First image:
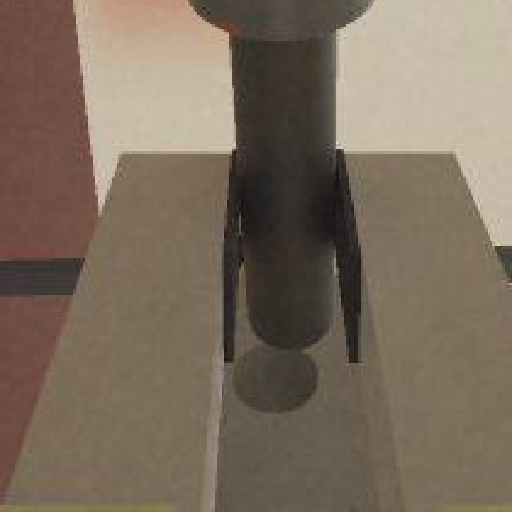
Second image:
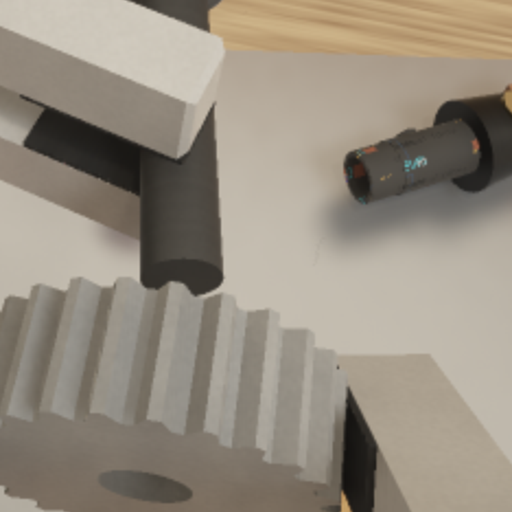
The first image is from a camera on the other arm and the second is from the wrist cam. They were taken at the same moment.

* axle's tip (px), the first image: (290,311)
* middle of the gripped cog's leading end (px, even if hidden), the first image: (275,376)
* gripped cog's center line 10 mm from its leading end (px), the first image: (276,432)
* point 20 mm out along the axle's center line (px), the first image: (292,403)
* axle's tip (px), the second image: (181,279)
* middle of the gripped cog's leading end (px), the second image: (164,365)
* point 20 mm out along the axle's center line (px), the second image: (186,440)
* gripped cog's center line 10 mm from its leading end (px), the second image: (151,448)
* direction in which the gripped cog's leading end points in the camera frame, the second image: [0.15, -0.81, 0.56]
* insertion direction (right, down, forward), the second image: [-0.02, -0.83, 0.56]
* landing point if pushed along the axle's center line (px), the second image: (163,286)
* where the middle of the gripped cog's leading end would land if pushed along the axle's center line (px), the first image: (273,326)

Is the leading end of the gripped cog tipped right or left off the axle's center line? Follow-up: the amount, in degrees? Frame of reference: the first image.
right, 1°

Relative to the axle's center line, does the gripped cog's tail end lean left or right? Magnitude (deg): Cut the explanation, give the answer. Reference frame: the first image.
left, 1°

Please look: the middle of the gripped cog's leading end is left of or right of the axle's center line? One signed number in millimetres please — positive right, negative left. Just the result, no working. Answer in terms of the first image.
-2

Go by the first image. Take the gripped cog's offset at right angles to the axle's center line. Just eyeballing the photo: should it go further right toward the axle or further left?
It should go further right.

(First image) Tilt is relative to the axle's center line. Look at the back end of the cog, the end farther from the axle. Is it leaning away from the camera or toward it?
Toward it

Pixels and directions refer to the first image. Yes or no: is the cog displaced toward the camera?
Yes

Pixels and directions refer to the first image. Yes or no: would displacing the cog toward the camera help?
No
